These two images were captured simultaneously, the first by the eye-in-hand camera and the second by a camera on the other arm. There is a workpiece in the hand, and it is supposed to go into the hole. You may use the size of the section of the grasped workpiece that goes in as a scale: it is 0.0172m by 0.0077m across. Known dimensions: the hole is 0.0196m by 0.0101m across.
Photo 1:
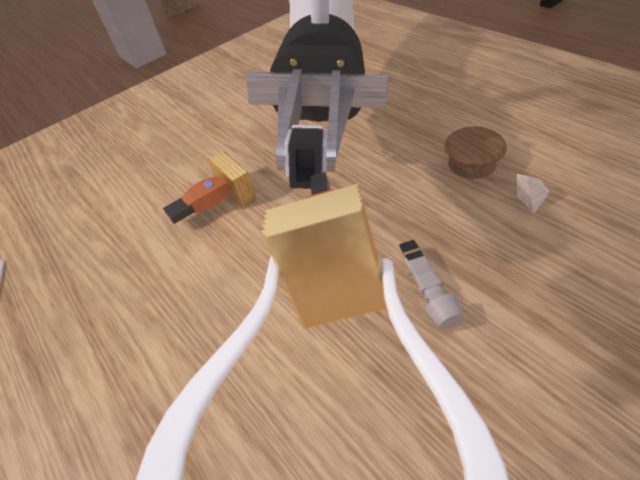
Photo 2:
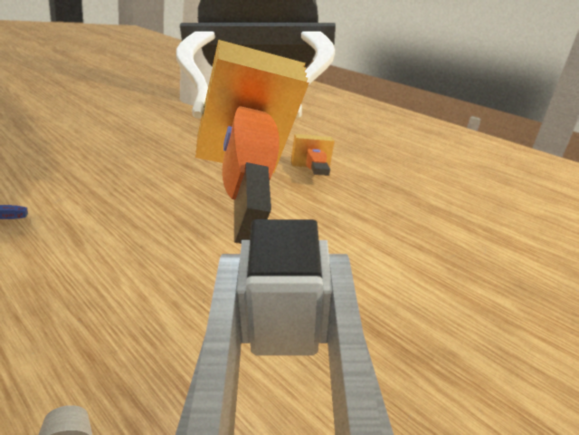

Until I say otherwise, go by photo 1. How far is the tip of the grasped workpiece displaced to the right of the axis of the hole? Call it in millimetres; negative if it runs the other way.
10.4
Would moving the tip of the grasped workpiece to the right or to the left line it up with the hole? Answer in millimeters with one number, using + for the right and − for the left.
-10.4
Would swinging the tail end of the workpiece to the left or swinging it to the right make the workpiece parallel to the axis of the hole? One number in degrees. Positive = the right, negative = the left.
-3.5
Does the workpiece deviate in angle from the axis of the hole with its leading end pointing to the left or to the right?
Left
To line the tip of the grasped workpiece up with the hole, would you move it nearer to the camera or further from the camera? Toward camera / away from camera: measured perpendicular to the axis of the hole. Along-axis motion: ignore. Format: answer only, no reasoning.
Nearer
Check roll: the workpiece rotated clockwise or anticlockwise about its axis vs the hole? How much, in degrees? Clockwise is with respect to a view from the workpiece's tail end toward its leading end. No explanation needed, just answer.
Anticlockwise, 17.5°
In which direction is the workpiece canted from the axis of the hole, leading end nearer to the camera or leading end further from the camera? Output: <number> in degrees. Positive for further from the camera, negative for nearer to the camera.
7.3
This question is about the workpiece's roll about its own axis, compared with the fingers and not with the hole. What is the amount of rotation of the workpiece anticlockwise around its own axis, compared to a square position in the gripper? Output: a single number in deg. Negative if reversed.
17.8
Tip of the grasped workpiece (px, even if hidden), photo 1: (323, 188)
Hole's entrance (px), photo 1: (305, 166)
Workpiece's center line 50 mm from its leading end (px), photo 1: (327, 238)
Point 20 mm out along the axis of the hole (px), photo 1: (302, 185)
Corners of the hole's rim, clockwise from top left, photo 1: (295, 149), (314, 149), (314, 183), (296, 182)
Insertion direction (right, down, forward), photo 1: [0.04, -0.61, 0.79]
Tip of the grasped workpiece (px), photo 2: (252, 227)
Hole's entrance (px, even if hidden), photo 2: (284, 256)
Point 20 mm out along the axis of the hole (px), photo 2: (284, 212)
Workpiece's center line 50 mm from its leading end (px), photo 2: (249, 133)
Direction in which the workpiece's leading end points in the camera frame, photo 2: [0.07, 0.72, -0.69]
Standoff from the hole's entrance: 16.3 mm
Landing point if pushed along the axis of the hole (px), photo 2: (248, 264)
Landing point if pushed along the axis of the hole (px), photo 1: (324, 172)
